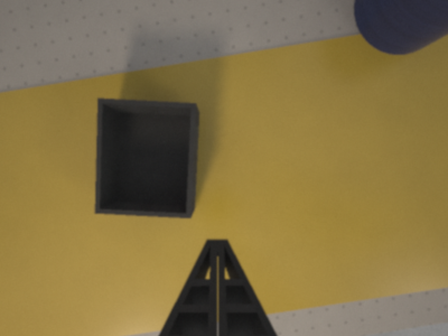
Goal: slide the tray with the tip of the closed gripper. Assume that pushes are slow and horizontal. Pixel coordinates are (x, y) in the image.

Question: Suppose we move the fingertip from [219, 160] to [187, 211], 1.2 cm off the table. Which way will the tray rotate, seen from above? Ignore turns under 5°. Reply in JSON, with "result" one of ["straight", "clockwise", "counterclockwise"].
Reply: {"result": "clockwise"}

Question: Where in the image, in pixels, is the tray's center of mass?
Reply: [152, 159]

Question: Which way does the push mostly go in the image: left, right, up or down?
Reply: down
